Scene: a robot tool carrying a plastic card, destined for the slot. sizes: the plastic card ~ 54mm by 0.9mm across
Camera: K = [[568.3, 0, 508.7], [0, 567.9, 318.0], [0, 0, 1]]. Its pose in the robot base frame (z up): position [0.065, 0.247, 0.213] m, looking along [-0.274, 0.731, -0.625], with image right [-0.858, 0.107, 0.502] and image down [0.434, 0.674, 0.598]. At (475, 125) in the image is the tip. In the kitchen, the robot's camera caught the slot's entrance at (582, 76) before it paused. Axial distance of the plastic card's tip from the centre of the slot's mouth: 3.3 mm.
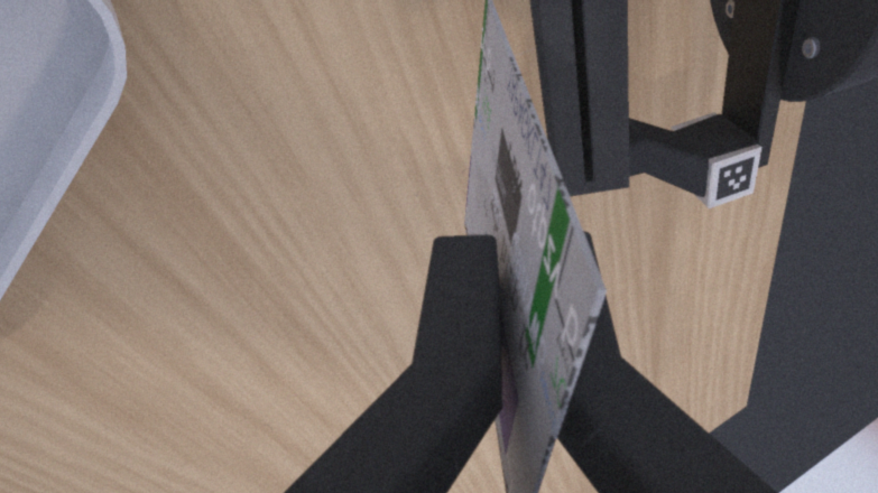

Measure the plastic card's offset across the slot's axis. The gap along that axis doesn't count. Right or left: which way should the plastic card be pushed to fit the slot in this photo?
It should be pushed to the right.
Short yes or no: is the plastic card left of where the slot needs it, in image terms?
Yes
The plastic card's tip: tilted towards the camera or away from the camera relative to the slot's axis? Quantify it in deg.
Away, 1°
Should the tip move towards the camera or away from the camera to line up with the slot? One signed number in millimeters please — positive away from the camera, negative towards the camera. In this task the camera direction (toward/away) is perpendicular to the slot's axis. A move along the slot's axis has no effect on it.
-6
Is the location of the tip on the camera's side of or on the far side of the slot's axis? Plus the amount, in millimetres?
Far side, 6 mm
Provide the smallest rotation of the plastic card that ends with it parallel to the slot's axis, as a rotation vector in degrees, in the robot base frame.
[-1, 7, 0]
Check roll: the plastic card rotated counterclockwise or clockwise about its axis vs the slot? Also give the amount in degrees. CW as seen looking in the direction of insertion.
Clockwise, 17°
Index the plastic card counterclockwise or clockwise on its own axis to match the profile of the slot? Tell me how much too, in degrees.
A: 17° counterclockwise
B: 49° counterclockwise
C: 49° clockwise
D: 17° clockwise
A
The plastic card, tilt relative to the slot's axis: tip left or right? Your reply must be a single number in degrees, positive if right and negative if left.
-7
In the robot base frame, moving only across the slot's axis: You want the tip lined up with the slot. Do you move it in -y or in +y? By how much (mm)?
-y, 7 mm
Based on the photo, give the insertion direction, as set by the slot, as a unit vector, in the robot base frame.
[-0.48, 0.00, -0.88]
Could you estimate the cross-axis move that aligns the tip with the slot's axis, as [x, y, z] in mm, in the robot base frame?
[-21.7, -6.8, 11.8]
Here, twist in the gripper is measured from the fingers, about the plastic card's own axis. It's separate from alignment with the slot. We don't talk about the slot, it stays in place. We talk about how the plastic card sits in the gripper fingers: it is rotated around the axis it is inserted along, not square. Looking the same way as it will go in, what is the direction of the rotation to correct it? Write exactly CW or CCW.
CCW
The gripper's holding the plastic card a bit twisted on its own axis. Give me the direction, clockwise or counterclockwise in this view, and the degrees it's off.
Clockwise, 9°
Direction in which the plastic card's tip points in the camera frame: [-0.15, -0.71, 0.69]
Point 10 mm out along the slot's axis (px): (587, 97)
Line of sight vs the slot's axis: 25°
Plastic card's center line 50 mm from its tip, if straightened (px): (471, 275)
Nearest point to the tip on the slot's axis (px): (583, 83)
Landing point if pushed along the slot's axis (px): (475, 118)
